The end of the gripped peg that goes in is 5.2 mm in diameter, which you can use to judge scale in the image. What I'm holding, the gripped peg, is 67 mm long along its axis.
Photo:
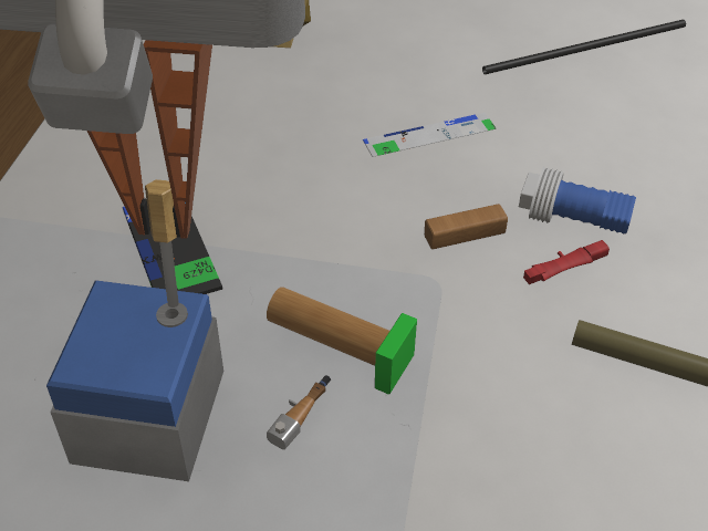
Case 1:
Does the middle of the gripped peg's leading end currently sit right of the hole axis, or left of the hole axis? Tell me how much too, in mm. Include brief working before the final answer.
Bottom at (173, 303), hole at (171, 313)
Gap along the axis ≈ 2.2 mm
Pushed straight in, it lands at (173, 306)
Its miss has a component of 3.3 px right
Scale that way ≈ 2.14 px/mm
Offset = 3.3 / 2.14 = 1.5 mm
Answer: right, 1.5 mm
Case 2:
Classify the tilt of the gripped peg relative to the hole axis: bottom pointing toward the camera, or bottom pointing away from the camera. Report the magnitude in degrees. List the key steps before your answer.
Bottom at (173, 303)
50 mm back along its center line: (162, 218)
If it were straight, that would be at (159, 228)
The difference has a component of 10.3 px away from the camera
At about 1.56 px/mm, that's 10.3 / 1.56 = 6.6 mm
Its rear end leans asin(6.6 / 50) = 8° that way, so its bottom points toward the camera
Answer: toward, 8°
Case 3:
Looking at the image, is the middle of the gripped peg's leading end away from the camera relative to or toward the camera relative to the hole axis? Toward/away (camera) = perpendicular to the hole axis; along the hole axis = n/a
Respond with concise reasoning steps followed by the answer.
Bottom at (173, 303), hole at (171, 313)
Gap along the axis ≈ 2.2 mm
Pushed straight in, it lands at (173, 306)
Its miss has a component of 6.1 px away from the camera
Scale that way ≈ 1.57 px/mm
Offset = 6.1 / 1.57 = 3.9 mm
Answer: away
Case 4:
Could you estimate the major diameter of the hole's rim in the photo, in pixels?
14 px
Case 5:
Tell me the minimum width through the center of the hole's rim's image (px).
10 px
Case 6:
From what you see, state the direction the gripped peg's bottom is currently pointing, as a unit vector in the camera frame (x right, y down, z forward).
[-0.02, 0.78, 0.62]
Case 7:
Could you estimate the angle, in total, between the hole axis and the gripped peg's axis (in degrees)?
8°
